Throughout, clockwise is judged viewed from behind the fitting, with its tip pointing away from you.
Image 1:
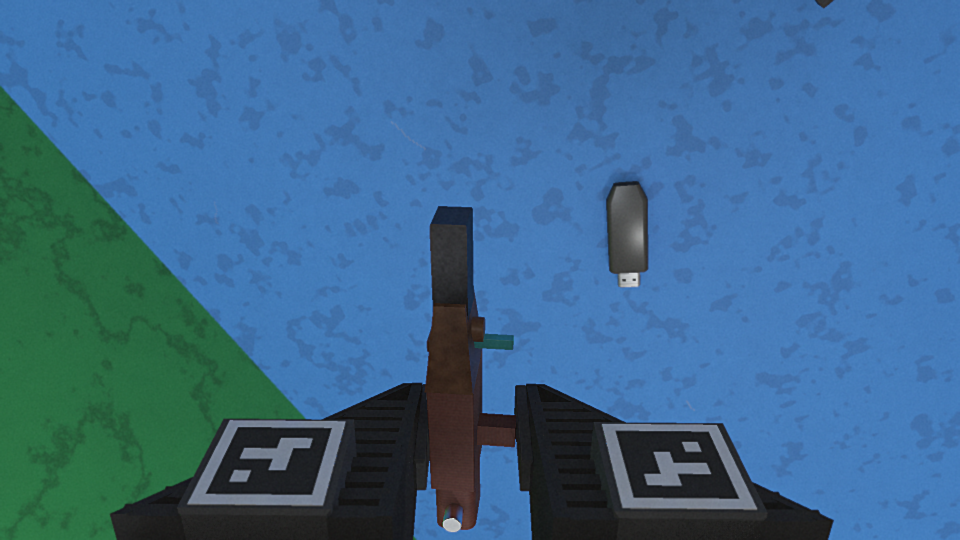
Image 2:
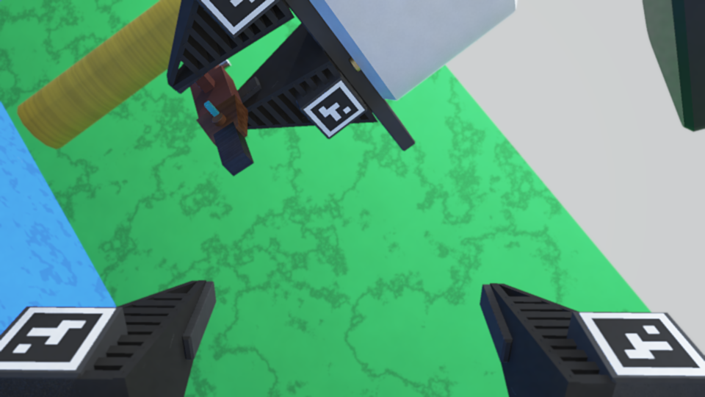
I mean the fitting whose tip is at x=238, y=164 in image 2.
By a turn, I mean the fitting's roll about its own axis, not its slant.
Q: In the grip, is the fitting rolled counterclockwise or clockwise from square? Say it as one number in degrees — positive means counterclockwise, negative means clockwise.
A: +6.4
